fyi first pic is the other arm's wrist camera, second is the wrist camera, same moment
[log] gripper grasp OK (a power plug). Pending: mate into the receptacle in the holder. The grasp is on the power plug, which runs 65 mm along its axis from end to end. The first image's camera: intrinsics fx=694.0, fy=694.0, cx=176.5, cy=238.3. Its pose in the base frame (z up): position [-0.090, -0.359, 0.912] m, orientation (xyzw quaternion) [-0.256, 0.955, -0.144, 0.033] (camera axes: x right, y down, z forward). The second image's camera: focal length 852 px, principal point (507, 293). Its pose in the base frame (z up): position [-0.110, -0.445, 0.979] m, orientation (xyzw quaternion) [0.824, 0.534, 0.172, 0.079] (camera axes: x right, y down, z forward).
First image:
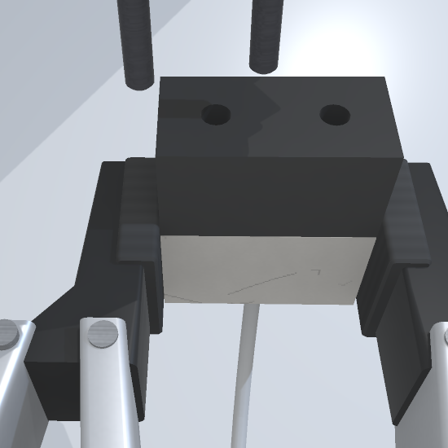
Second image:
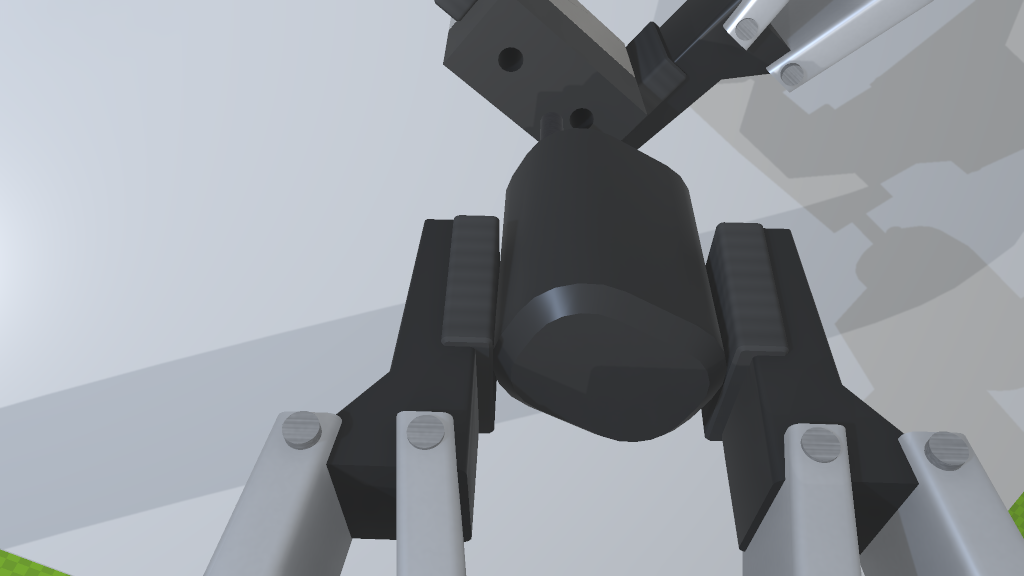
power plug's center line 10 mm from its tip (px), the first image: (201, 16)
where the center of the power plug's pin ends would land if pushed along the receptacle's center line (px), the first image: (201, 115)
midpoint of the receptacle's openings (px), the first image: (275, 114)
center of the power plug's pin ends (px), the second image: (593, 143)
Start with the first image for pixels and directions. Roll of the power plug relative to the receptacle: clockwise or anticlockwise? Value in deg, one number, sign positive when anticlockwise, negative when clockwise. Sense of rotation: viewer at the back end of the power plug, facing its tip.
11.7
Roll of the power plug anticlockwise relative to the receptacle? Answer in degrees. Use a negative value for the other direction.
11.7
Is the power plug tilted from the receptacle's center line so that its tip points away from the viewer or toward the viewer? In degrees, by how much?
4.6 deg toward
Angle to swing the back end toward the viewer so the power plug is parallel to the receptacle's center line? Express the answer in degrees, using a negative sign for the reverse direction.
4.6
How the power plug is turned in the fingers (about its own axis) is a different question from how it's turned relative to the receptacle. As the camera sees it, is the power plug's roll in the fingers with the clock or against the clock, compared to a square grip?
with the clock
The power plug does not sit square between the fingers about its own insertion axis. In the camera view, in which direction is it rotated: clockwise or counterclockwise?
Clockwise
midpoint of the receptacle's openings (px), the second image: (547, 90)
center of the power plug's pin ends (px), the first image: (202, 76)
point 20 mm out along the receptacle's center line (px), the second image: (551, 133)
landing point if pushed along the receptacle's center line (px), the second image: (590, 125)
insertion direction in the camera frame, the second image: [0.00, -0.58, 0.81]
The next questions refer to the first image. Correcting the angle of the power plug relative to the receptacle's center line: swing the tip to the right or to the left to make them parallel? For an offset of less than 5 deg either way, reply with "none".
none
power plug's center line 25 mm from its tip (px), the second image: (598, 215)
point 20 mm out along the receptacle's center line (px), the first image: (288, 5)
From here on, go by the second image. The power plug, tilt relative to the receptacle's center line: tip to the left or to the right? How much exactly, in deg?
3.1 deg right
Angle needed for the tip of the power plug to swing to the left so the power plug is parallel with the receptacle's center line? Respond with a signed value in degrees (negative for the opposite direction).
3.1
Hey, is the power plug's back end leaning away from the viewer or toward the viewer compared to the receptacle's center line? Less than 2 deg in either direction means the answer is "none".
away
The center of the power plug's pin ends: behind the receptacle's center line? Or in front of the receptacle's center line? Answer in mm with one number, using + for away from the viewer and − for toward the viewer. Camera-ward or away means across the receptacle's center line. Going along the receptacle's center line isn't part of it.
9
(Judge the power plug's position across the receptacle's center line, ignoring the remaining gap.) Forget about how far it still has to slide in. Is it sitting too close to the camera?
No
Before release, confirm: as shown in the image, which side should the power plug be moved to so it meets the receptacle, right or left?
Left
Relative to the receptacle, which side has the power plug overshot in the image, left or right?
Right
